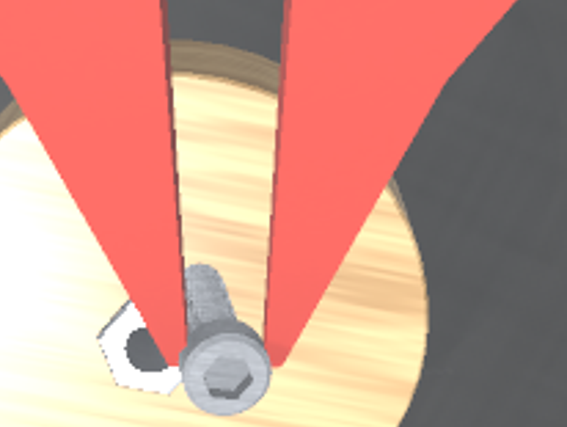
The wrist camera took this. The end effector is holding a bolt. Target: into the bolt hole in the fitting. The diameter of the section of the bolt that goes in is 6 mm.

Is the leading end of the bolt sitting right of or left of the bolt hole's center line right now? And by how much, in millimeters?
5 mm right
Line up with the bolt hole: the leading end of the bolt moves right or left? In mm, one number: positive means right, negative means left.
-5
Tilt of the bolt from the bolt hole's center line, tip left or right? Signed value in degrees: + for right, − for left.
-8
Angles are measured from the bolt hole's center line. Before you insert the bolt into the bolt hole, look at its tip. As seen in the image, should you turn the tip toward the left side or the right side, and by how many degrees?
The right side, 8 degrees
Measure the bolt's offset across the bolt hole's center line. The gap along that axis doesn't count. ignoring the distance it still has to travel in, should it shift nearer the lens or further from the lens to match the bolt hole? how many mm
further from the lens, 15 mm
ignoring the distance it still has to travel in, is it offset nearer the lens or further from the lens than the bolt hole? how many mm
nearer the lens, 15 mm
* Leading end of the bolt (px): (198, 286)
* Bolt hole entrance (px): (150, 349)
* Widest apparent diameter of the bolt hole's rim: 53 px
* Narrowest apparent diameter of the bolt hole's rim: 48 px
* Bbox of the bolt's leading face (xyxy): [174, 262, 222, 310]
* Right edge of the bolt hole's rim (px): (176, 351)
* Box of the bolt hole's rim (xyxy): [124, 324, 177, 373]
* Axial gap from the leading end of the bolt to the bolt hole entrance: 14 mm
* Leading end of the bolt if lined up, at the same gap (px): (145, 399)
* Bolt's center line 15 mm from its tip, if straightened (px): (196, 341)
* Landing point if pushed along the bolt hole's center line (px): (200, 242)
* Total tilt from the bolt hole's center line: 8°
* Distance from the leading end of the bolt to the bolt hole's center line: 16 mm
